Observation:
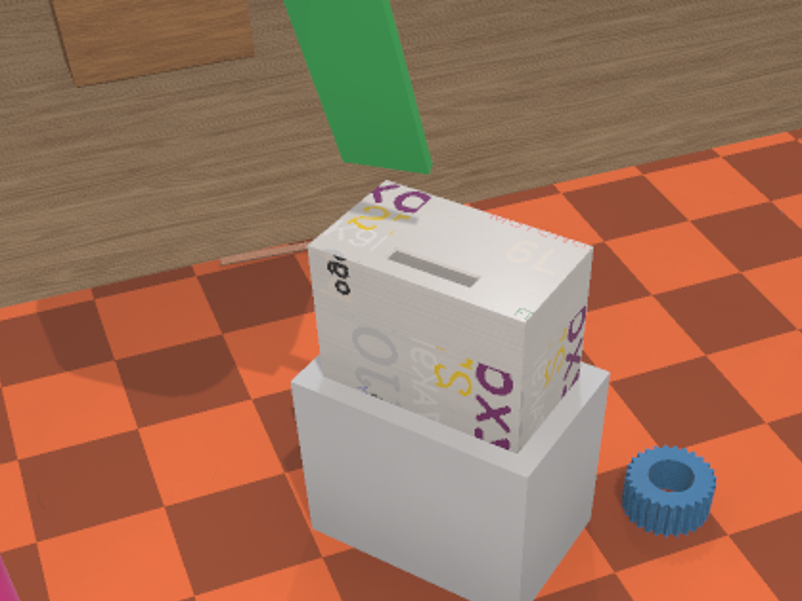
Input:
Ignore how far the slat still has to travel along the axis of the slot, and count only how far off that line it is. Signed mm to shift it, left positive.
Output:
-9.5 mm

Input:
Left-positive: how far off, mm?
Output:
9.5 mm

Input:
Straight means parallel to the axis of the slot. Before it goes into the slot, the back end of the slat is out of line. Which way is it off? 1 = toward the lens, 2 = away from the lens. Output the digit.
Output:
1

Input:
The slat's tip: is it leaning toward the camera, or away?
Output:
away

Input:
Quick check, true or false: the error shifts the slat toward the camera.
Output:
False

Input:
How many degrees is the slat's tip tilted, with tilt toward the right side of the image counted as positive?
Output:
10°

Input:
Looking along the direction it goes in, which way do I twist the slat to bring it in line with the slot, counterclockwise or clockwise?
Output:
Twist it 11° clockwise.

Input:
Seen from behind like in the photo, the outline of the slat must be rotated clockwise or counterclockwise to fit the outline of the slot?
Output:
clockwise

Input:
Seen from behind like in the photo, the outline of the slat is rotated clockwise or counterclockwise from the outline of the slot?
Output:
counterclockwise
